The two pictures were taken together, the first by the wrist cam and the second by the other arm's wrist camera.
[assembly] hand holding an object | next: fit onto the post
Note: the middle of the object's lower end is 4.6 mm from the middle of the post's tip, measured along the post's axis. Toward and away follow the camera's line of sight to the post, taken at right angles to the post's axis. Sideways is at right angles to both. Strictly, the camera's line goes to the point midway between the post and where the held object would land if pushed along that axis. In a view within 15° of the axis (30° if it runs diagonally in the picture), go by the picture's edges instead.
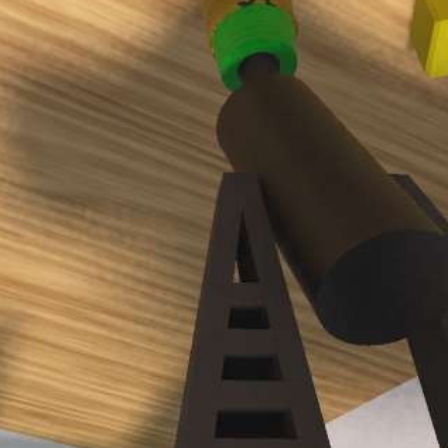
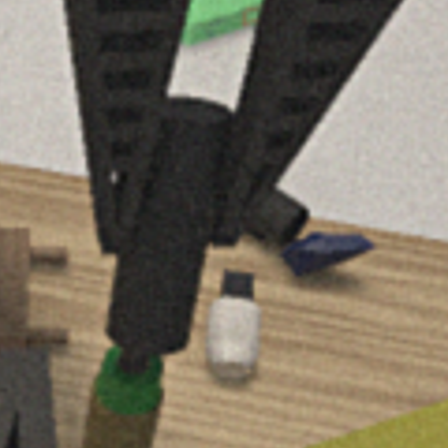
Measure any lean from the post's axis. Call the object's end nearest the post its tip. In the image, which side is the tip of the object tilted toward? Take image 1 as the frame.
Left
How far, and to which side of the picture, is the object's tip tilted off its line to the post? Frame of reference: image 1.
12° to the left
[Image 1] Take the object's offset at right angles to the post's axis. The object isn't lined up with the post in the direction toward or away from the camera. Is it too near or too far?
Too far
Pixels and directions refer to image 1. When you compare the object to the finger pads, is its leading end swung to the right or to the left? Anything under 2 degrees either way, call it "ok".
left
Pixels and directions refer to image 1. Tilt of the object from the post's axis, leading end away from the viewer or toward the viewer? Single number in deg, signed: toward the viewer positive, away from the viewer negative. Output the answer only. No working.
-15
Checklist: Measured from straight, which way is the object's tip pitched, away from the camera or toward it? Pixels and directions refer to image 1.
The tip is pitched 15° away from the camera.
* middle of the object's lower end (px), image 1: (266, 121)
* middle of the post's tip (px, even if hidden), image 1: (262, 90)
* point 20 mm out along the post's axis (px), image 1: (280, 178)
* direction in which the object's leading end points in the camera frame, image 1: [-0.05, -0.55, 0.83]
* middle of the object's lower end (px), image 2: (146, 337)
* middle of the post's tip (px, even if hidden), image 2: (137, 344)
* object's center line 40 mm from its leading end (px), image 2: (181, 139)
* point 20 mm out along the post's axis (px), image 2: (152, 271)
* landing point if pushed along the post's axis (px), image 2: (143, 353)
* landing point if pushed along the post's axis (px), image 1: (262, 102)
